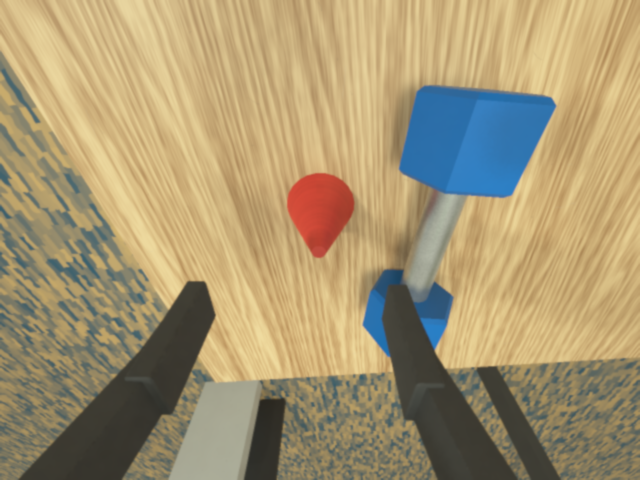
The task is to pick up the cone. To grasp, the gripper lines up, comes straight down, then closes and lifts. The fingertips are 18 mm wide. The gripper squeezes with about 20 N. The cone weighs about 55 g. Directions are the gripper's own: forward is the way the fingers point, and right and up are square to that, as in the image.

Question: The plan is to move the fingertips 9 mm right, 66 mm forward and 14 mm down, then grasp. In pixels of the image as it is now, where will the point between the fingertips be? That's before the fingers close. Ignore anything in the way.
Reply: (321, 241)

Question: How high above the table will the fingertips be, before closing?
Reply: 54 mm

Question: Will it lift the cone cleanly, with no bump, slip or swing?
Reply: Yes
